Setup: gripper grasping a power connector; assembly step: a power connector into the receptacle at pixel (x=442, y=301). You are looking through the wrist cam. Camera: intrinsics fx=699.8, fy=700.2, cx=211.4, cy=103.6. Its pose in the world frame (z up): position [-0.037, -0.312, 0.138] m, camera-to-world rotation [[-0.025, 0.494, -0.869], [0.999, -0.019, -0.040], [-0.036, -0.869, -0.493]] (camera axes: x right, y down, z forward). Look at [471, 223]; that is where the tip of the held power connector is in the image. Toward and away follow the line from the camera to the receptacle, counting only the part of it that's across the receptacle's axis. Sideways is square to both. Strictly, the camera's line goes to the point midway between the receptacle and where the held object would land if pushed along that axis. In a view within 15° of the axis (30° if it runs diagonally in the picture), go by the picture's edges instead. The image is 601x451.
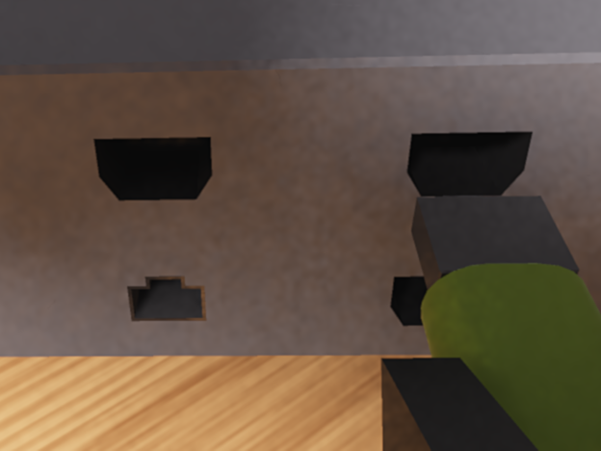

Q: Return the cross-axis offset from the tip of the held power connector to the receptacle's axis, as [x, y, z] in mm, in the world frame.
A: [0.0, 0.6, -23.0]
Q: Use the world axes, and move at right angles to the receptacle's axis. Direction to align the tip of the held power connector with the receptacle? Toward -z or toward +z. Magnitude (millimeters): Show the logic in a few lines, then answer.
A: Move to the right ≈ -8.5 mm, along [0.00, 0.92, 0.39]
Move away from the viewer ≈ 21.4 mm, along [0.00, 0.39, -0.92]
z: -8.5 × 0.39 + 21.4 × -0.92 = -23.0 mm
Final answer: 23.0 mm -z
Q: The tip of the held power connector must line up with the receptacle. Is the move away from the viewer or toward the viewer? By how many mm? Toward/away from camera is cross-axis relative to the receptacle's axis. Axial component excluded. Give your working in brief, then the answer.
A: Leading end at [471, 223], receptacle at [442, 301]
Gap along the axis ≈ 7.3 mm
Pushed straight in, it lands at [457, 193]
Its miss has a component of 98.3 px toward the viewer
Scale that way ≈ 4.59 px/mm
Offset = 98.3 / 4.59 = 21.4 mm
Final answer: 21.4 mm away
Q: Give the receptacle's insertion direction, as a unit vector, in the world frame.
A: [-1.00, 0.00, 0.00]
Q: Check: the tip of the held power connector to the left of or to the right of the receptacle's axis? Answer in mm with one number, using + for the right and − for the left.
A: 8.5
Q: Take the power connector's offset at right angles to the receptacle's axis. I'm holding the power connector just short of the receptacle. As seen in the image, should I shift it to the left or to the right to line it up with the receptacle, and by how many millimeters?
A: To the left, 8.5 mm
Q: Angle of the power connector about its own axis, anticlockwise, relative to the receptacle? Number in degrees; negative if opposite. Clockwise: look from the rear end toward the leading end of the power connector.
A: 0
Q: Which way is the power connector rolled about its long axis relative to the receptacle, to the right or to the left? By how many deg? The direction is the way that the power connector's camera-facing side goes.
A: 0°
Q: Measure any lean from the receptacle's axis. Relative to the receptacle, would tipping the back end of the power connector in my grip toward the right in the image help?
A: Yes
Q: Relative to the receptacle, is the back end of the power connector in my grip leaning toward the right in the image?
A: No
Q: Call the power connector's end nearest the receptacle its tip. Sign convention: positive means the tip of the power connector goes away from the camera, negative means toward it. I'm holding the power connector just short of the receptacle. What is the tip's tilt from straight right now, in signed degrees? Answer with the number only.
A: -5
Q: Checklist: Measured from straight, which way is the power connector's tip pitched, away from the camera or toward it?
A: The tip is pitched 5° toward the camera.
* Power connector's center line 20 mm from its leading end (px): [515, 339]
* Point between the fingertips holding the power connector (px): [550, 443]
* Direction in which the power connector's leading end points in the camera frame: [0.03, -0.57, 0.82]
